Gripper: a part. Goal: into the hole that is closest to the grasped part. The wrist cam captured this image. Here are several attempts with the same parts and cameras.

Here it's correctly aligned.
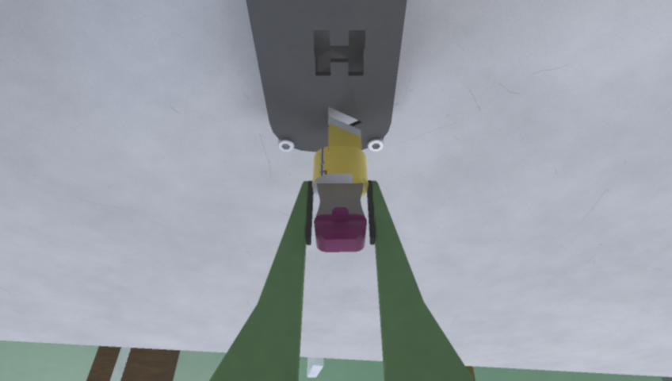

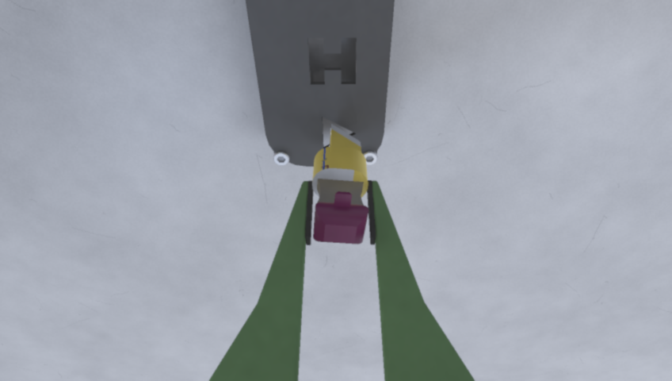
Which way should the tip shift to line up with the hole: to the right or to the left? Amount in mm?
2.5 mm left

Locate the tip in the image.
(340, 139)

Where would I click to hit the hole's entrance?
(333, 133)

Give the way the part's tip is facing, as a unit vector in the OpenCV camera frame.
[-0.01, -0.65, 0.76]

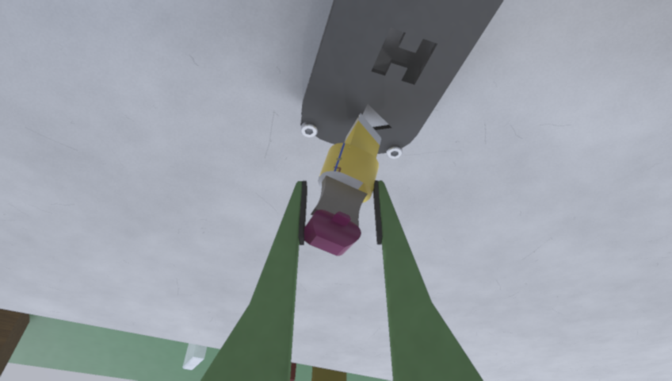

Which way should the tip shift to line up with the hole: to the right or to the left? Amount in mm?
3.2 mm right

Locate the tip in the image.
(363, 128)

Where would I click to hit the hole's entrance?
(371, 122)

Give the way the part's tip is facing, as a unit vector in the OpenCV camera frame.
[0.24, -0.79, 0.57]

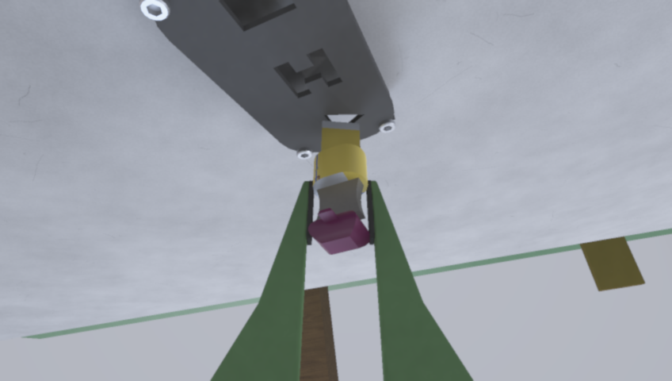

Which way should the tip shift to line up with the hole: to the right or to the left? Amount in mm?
1.6 mm right

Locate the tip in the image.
(339, 129)

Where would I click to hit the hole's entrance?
(342, 121)

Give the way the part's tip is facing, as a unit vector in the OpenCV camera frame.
[-0.01, -0.78, 0.62]

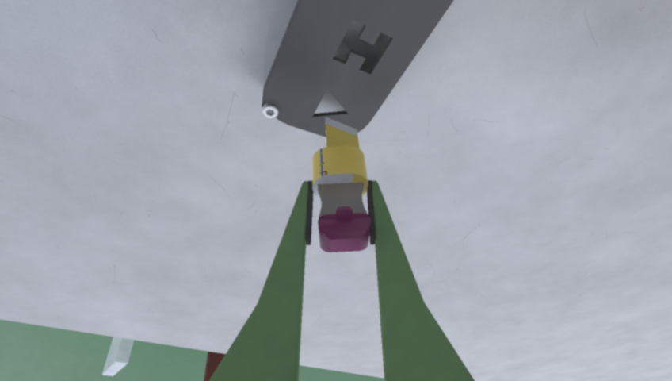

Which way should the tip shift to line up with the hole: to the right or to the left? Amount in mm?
2.1 mm left

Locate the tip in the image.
(336, 130)

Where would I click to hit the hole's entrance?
(329, 107)

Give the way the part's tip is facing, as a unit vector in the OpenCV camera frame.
[-0.07, -0.78, 0.63]

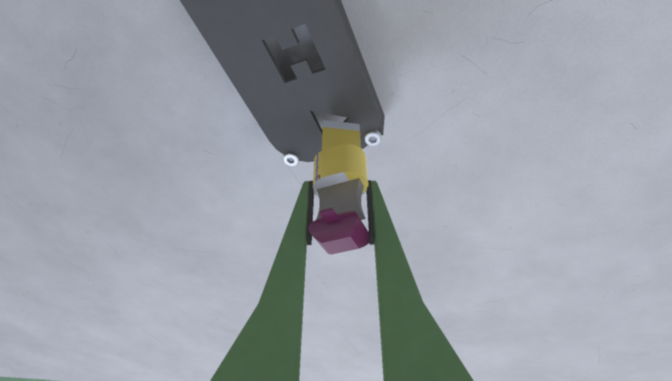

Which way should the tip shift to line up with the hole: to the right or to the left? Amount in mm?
4.9 mm left

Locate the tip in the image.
(339, 129)

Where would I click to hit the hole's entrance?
(328, 123)

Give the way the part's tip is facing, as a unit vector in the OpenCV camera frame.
[-0.01, -0.78, 0.62]
